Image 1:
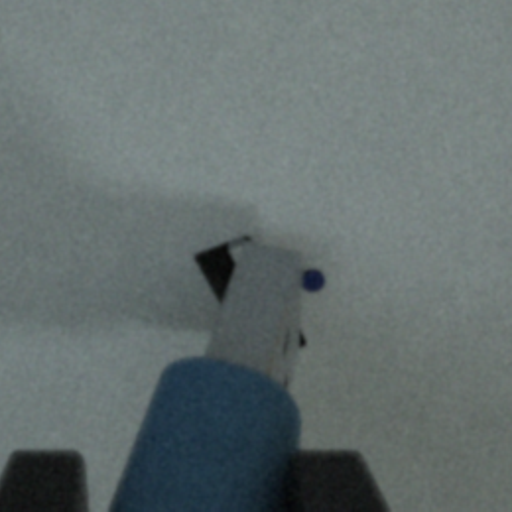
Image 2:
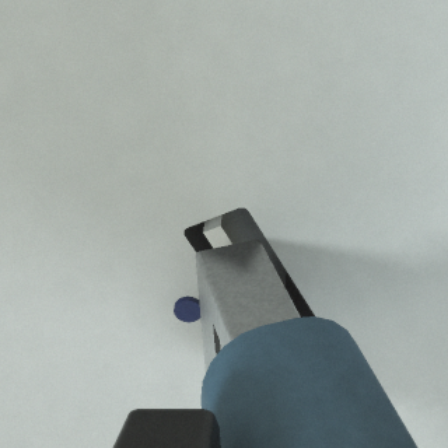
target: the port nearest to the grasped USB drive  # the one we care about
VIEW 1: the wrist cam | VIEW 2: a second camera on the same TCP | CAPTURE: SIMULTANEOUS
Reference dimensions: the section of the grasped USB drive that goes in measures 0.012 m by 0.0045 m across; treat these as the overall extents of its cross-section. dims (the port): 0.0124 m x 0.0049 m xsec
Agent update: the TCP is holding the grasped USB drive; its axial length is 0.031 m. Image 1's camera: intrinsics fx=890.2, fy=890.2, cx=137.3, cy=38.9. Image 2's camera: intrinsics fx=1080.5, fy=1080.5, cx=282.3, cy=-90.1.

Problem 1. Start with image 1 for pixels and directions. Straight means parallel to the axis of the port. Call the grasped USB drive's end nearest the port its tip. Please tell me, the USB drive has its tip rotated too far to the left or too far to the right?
Too far to the right.

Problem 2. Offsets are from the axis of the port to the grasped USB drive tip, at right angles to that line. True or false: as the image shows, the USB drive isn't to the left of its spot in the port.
True

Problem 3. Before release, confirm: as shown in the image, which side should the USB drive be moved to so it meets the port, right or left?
Left

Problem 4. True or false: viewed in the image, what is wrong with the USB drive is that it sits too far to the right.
True

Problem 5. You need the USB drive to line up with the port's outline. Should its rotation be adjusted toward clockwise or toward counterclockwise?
It should be adjusted toward counterclockwise.

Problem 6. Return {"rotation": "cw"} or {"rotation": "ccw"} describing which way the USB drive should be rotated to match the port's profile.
{"rotation": "ccw"}

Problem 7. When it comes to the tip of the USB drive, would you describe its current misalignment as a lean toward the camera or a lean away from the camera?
Toward

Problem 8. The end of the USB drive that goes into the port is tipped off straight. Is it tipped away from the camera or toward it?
toward

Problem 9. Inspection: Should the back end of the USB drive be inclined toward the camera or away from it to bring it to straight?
The back end should be inclined 8° toward the camera.

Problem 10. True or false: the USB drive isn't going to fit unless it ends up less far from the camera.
False

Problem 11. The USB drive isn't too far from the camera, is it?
No, it isn't.

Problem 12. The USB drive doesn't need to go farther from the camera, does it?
Yes, it does.
